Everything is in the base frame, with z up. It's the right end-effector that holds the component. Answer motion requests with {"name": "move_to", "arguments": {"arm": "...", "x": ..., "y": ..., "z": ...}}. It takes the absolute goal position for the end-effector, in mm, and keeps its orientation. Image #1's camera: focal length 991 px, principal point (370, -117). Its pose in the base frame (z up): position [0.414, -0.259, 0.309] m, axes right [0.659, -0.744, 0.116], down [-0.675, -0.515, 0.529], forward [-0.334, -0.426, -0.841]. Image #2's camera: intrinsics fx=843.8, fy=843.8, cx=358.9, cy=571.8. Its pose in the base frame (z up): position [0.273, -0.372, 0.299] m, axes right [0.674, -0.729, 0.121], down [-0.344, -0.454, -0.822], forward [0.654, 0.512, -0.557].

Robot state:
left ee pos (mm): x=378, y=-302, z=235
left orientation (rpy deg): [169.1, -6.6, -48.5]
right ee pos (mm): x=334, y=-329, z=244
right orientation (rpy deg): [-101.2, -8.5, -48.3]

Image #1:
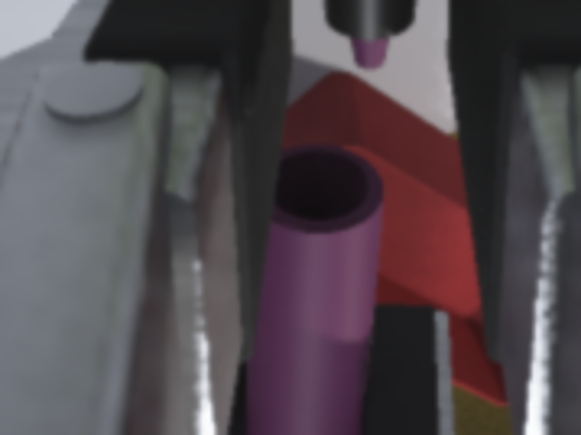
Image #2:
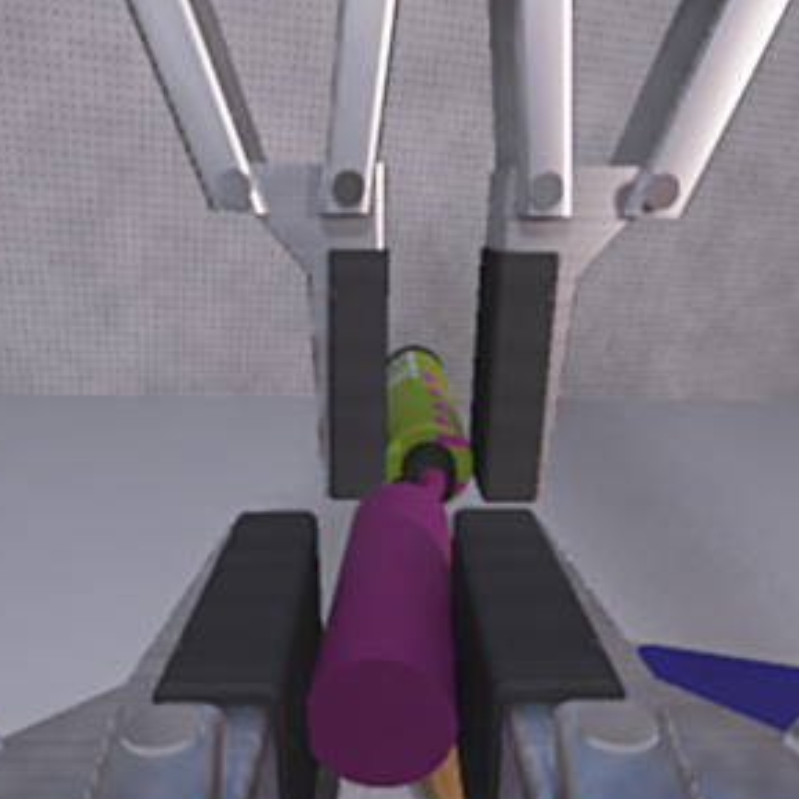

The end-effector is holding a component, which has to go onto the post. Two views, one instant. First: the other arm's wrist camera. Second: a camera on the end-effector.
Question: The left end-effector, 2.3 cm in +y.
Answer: {"name": "move_to", "arguments": {"arm": "left", "x": 378, "y": -279, "z": 235}}
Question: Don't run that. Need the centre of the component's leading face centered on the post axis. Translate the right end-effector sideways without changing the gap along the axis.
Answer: {"name": "move_to", "arguments": {"arm": "right", "x": 337, "y": -333, "z": 245}}
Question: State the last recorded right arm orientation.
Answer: [-101.2, -8.5, -48.3]
